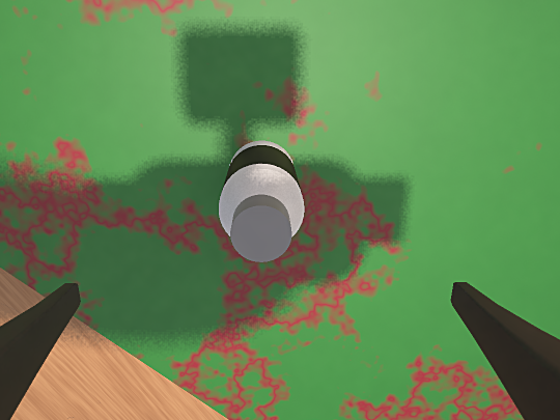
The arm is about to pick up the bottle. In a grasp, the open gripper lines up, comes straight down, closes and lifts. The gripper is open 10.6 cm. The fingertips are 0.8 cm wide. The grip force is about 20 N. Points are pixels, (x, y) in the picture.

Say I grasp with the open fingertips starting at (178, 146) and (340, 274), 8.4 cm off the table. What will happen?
It's held firmly, and lifts cleanly.
